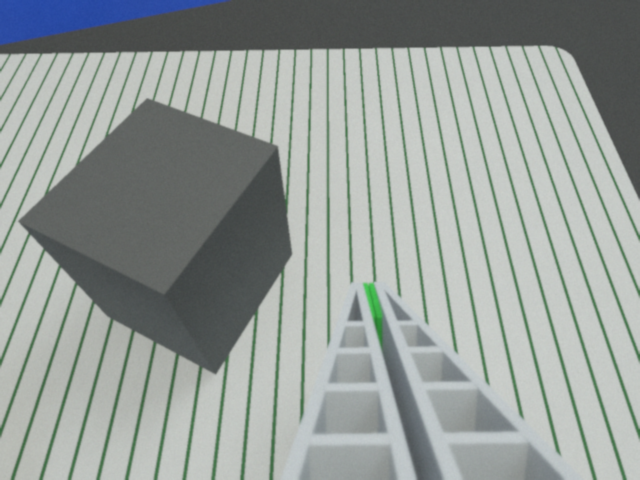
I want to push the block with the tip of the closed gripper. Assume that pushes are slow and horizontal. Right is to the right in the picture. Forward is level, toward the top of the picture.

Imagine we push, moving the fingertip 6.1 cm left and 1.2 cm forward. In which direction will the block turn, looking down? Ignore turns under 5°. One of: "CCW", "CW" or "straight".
CW

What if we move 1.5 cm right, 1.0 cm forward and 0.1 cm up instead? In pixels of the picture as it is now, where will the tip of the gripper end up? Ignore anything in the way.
(423, 271)
